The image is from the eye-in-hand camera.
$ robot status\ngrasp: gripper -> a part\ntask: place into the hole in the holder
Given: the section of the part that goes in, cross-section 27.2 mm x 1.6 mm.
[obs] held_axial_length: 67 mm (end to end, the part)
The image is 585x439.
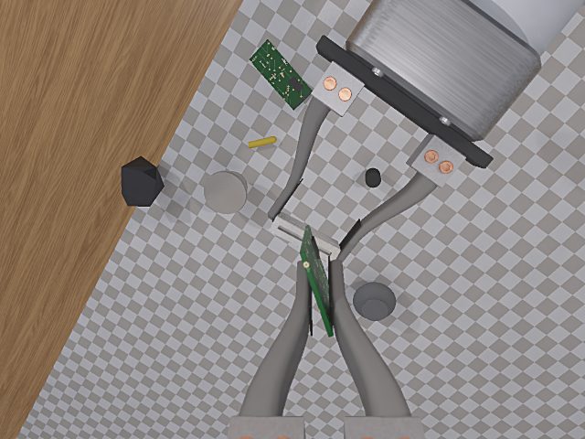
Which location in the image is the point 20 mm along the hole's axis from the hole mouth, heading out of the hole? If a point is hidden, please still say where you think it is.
(302, 248)
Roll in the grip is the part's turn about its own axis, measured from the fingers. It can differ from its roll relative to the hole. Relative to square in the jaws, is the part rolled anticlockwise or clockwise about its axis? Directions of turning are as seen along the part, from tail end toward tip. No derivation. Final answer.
anticlockwise
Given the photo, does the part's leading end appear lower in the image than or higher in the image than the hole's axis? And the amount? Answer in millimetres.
lower, 5 mm
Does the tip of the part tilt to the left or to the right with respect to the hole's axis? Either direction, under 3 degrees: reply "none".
none
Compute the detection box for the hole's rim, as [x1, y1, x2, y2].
[277, 224, 332, 256]
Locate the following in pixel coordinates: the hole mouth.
(304, 240)
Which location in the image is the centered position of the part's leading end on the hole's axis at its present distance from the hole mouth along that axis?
(304, 241)
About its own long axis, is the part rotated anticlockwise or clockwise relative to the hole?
clockwise
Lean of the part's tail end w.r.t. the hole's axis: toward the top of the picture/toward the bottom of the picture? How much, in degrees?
0 degrees
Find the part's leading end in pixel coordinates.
(316, 252)
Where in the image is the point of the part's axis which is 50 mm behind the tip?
(316, 280)
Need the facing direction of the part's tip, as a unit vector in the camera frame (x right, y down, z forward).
[0.06, -0.13, 0.99]
